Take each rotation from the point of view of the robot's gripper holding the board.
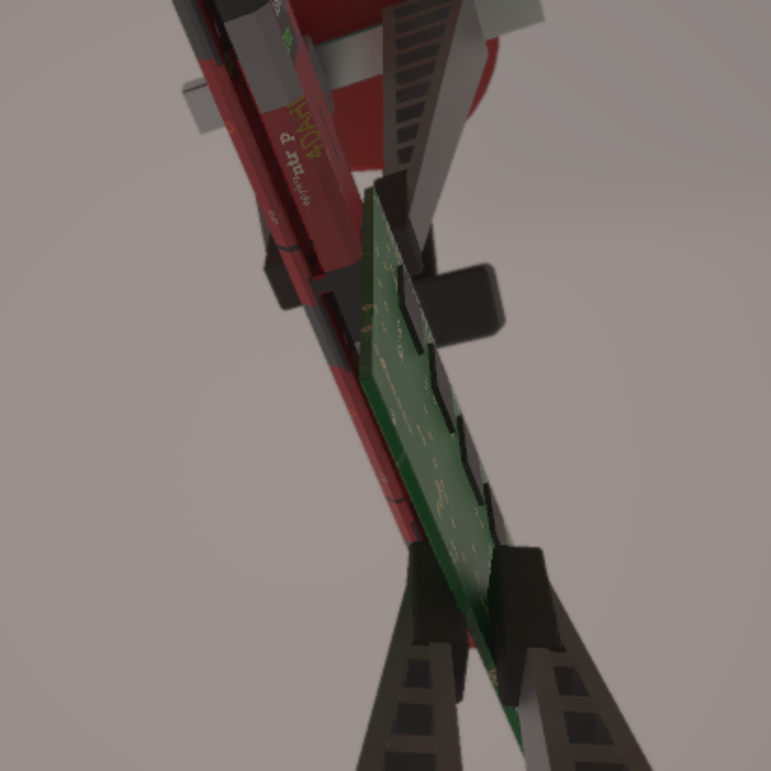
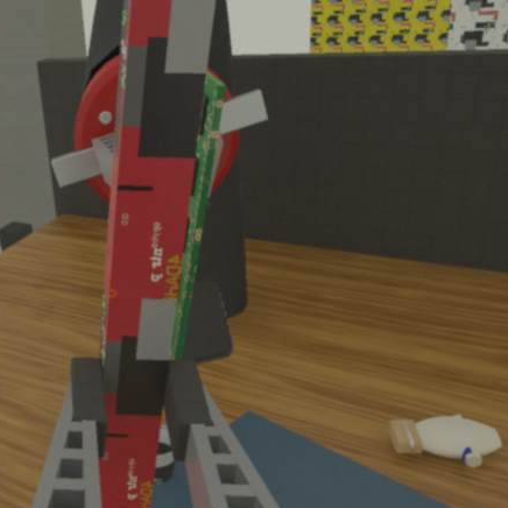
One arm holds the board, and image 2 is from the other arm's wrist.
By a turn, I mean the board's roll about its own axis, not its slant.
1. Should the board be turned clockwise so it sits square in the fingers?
yes
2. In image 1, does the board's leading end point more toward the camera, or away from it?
away
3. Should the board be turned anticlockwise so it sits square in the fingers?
no
